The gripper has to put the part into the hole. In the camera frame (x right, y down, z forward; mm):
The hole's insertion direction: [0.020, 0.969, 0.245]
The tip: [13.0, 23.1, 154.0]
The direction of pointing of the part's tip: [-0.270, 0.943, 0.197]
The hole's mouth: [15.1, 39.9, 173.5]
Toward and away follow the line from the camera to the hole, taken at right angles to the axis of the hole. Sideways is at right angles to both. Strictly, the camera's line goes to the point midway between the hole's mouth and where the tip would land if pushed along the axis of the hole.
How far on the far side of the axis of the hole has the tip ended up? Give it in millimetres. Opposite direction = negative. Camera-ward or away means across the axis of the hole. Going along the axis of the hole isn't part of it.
-15
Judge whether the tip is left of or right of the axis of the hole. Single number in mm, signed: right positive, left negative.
0
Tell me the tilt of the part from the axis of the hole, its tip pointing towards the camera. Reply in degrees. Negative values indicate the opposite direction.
4
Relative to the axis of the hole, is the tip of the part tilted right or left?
Left
